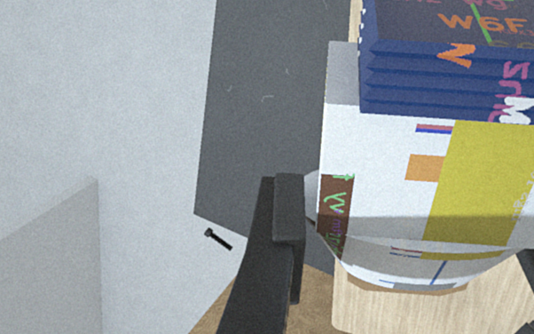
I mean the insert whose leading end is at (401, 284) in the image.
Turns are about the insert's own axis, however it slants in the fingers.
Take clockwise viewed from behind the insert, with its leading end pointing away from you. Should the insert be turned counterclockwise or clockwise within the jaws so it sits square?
counterclockwise
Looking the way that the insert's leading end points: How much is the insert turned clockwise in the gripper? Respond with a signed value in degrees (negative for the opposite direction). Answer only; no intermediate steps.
5
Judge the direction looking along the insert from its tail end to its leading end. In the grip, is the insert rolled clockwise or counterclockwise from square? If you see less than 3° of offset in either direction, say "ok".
clockwise
